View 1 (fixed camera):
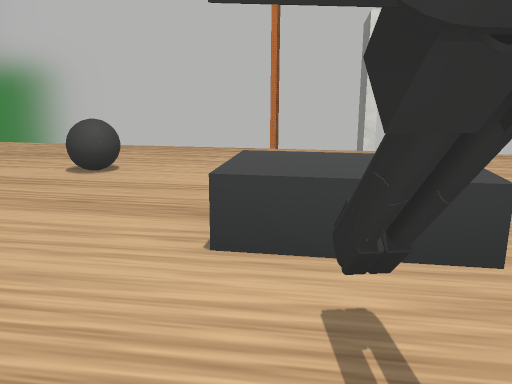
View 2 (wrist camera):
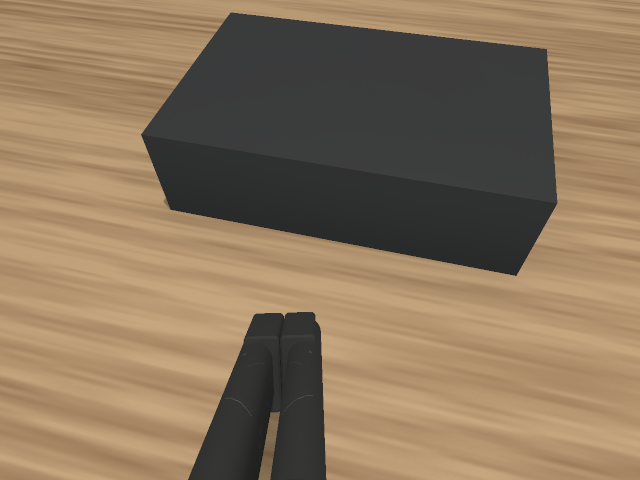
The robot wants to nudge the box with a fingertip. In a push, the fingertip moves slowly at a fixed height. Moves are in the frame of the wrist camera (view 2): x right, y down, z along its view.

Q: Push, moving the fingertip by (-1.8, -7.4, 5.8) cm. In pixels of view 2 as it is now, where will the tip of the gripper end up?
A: (252, 133)

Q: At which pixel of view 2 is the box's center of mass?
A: (357, 129)

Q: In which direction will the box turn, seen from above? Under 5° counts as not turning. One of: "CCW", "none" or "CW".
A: CW

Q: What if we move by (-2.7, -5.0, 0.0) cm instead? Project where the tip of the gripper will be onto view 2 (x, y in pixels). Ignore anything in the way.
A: (192, 174)

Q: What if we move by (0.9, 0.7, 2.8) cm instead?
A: (318, 348)
